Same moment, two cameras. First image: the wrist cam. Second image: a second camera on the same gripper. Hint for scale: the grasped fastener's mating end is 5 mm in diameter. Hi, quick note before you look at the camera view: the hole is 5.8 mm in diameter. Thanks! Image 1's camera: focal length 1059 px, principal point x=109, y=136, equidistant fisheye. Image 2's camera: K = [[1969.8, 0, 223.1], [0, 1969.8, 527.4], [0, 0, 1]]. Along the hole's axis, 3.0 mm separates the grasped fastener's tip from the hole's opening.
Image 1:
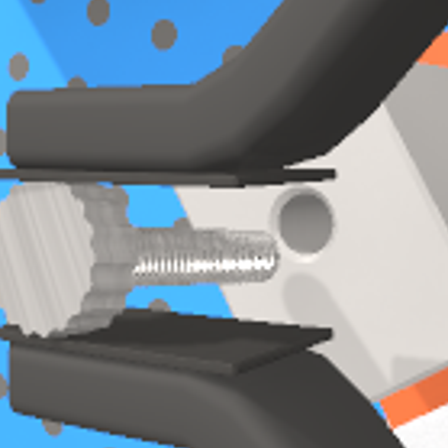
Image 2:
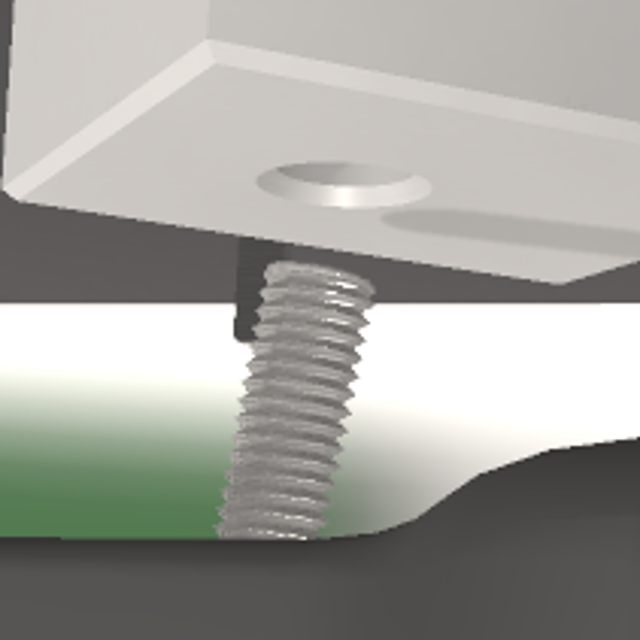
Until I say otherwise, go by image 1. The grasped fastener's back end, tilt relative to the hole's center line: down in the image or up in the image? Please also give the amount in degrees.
Up, 6°
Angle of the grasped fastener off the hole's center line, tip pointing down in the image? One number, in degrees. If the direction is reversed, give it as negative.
+6
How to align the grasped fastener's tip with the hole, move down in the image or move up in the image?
Up
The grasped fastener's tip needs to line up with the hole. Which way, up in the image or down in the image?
Up
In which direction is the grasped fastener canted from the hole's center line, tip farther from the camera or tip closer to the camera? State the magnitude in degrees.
Closer, 5°
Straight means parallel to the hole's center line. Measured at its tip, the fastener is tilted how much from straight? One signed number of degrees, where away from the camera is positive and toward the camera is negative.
-5°
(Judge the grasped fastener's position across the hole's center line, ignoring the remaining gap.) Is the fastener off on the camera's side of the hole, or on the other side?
the other side
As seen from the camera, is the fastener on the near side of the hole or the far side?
far
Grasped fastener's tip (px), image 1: x=259, y=256
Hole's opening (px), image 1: x=301, y=224
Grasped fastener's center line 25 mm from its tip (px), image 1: x=66, y=255
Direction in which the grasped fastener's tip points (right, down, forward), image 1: [0.69, 0.09, 0.72]
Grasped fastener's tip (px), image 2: x=321, y=275
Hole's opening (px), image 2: x=343, y=185
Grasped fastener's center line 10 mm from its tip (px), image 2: x=275, y=501
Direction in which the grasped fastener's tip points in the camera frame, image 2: [0.20, -0.98, 0.08]
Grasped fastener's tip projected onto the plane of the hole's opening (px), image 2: x=325, y=208
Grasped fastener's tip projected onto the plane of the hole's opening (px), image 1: x=274, y=253
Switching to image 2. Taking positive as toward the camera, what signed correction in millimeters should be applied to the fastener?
+4.0 mm
